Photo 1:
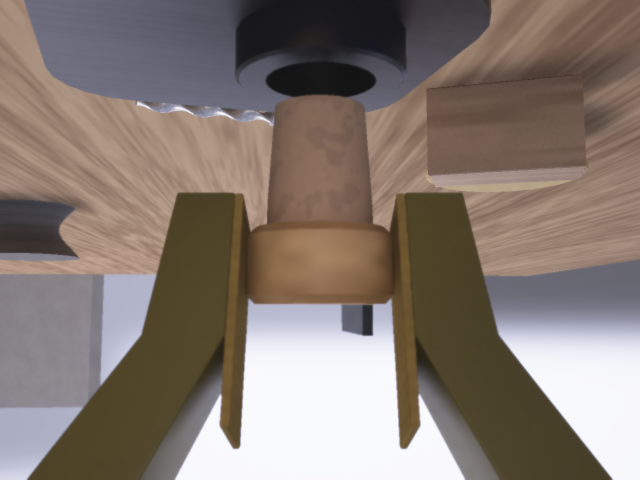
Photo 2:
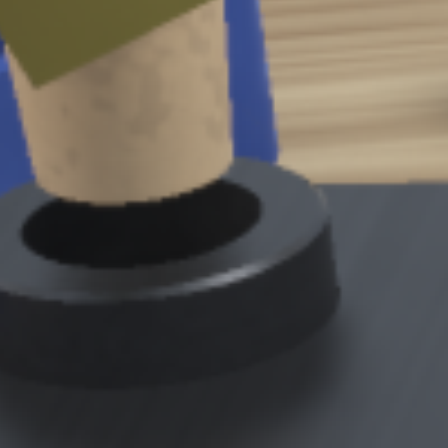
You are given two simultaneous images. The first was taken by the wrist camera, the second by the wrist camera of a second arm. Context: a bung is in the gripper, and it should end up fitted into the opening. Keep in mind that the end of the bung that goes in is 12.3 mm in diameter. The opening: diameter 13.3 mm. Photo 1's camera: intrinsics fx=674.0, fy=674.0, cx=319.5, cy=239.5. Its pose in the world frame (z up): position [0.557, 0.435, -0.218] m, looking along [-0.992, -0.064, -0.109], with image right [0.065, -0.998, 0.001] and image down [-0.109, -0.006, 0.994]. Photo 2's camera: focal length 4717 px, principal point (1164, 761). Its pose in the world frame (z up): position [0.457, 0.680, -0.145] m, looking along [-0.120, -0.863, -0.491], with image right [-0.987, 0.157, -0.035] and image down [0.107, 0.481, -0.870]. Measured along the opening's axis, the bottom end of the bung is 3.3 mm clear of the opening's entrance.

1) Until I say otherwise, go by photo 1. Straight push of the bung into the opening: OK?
Yes. It's lined up and straight, so slide it straight in.
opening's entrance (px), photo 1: (320, 82)
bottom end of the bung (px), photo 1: (319, 109)
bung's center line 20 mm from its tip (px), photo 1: (319, 275)
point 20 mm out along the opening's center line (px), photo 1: (321, 247)
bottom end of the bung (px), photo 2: (134, 165)
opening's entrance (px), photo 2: (141, 220)
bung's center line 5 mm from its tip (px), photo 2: (122, 80)
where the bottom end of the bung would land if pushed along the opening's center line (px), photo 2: (142, 221)
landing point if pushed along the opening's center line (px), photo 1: (319, 82)
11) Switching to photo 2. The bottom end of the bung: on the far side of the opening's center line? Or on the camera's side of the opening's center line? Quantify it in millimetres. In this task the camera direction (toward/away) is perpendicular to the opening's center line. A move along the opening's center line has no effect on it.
camera's side, 0.1 mm
